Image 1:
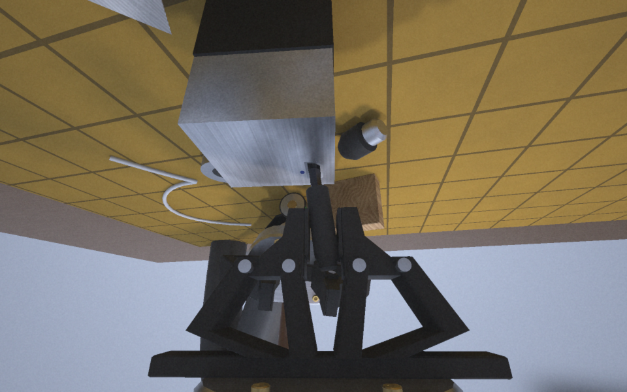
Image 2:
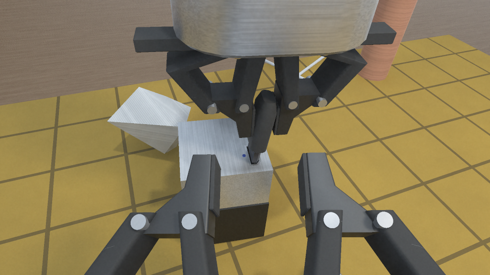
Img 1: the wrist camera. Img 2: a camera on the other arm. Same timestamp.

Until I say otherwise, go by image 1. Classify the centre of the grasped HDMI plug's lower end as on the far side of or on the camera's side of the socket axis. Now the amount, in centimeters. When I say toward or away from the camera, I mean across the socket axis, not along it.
0.08 cm to the far side
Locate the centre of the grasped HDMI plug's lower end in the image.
[314, 175]
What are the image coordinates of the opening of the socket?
[314, 171]
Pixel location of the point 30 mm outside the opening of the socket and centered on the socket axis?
[314, 238]
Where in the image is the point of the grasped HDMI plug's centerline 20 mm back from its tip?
[320, 217]
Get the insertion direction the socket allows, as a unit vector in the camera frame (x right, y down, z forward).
[0.00, -0.92, 0.39]
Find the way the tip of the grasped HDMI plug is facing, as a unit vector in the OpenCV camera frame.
[-0.13, -0.91, 0.40]
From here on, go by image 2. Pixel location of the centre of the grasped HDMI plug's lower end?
[253, 154]
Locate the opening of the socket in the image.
[253, 154]
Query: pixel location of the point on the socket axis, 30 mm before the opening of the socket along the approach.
[256, 115]
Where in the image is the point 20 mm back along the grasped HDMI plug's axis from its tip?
[260, 128]
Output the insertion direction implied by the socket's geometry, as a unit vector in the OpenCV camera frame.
[-0.05, 0.73, 0.68]
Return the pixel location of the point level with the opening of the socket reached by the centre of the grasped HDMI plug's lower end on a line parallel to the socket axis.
[253, 155]
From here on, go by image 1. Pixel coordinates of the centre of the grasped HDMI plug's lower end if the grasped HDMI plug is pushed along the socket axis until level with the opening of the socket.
[314, 172]
